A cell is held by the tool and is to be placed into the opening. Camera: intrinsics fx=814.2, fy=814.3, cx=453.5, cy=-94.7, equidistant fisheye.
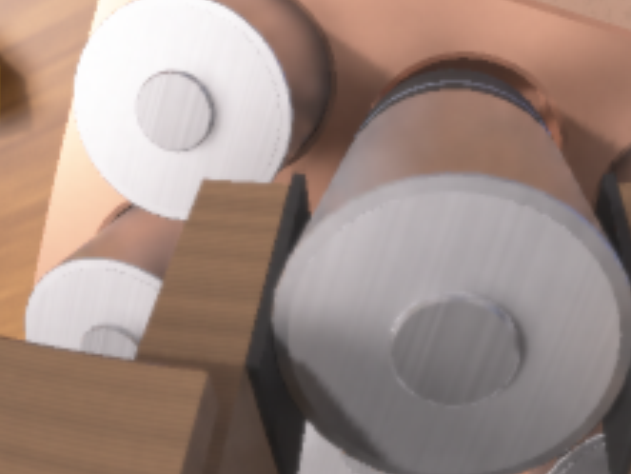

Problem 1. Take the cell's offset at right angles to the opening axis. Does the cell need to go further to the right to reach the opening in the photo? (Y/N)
Y
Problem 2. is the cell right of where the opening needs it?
no
